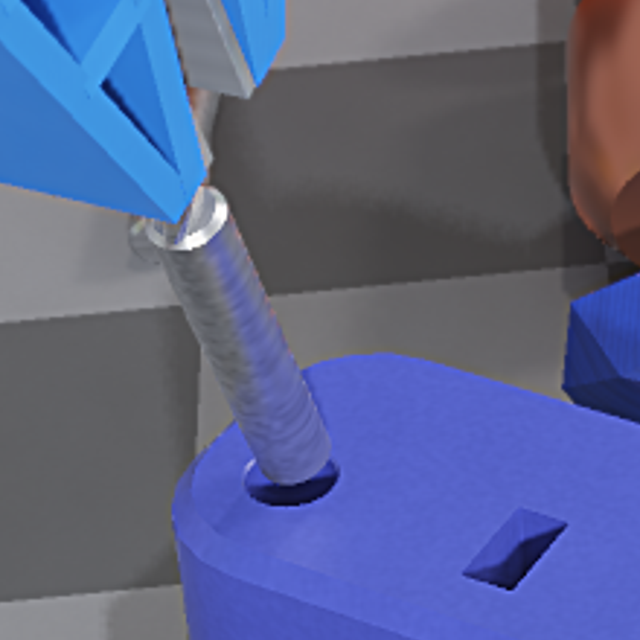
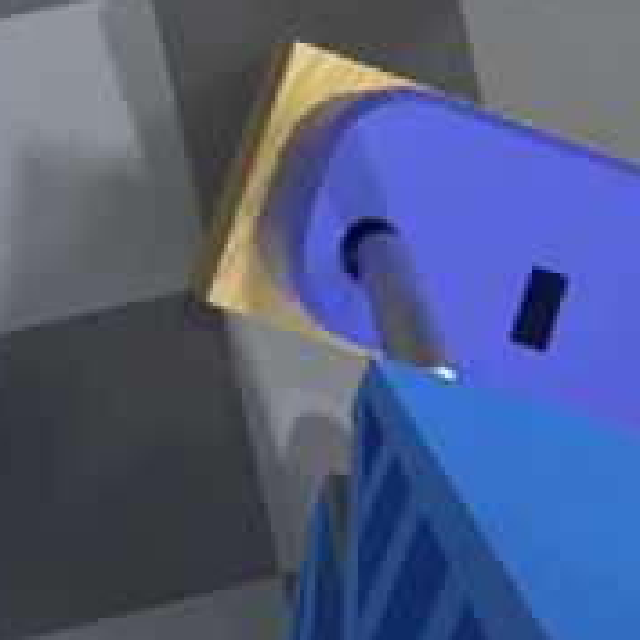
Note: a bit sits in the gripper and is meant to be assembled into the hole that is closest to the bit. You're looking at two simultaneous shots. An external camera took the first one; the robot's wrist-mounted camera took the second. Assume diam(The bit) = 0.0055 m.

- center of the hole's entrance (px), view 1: (290, 475)
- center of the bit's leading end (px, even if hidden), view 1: (295, 456)
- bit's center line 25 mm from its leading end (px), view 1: (200, 248)
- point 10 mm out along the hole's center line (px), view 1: (278, 365)
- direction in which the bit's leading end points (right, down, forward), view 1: [0.17, 0.60, 0.78]
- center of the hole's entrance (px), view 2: (372, 251)
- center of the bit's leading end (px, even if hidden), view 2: (382, 254)
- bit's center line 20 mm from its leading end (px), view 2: (413, 348)
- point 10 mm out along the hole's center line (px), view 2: (396, 260)
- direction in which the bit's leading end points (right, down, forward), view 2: [0.00, -0.27, 0.96]
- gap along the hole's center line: 1.9 mm
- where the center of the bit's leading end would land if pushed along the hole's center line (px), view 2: (377, 252)
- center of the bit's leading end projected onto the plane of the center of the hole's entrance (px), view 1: (298, 477)

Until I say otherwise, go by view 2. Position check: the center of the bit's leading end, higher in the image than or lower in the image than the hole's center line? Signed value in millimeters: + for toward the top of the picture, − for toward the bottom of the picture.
-0.1

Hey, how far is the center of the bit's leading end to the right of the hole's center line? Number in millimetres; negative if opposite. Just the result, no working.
0.6

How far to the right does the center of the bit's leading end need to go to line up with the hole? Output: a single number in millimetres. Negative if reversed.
-0.6

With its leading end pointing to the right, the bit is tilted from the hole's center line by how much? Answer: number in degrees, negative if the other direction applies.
5.5

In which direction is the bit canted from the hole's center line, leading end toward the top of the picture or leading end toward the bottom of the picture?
up

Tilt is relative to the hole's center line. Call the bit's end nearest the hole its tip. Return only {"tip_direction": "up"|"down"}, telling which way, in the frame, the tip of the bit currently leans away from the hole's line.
{"tip_direction": "up"}

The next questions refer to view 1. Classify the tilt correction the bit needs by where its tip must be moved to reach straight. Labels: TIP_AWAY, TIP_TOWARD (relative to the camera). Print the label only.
TIP_TOWARD

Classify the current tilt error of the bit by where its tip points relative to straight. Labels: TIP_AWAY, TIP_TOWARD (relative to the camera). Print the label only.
TIP_AWAY
